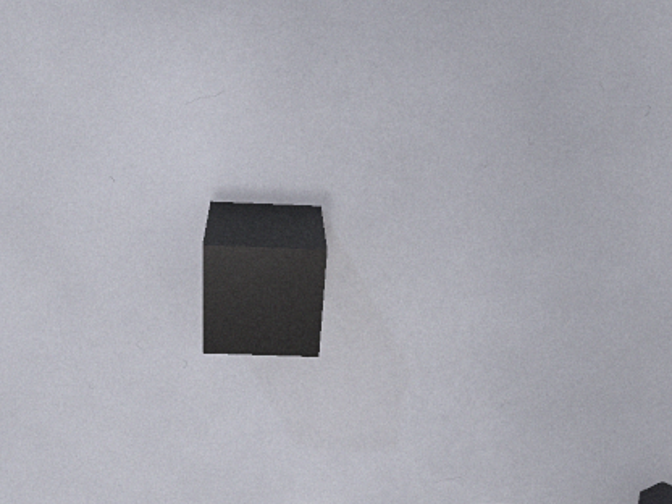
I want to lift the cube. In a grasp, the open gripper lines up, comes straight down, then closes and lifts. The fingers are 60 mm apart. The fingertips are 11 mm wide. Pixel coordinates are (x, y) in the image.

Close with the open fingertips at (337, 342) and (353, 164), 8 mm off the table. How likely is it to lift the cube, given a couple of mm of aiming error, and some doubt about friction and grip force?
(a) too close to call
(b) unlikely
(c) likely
a
